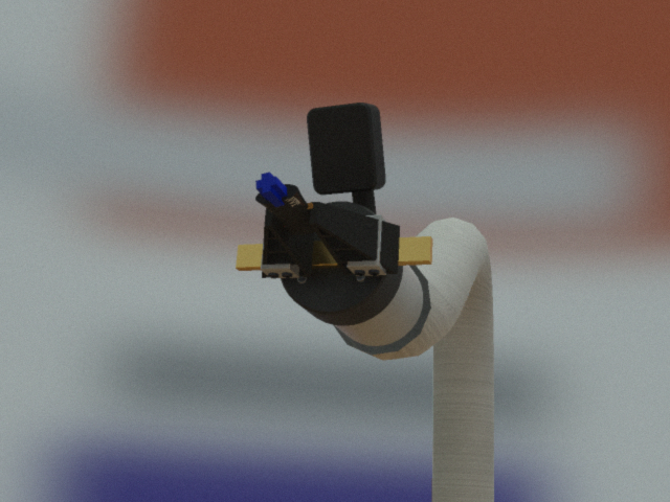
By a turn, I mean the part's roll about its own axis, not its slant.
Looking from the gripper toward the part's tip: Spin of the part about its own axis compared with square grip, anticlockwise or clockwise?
clockwise
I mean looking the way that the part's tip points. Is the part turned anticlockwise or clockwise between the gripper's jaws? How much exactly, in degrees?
clockwise, 10°
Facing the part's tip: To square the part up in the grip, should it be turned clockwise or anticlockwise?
clockwise
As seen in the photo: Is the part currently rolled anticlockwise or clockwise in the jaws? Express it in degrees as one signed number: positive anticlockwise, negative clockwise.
10
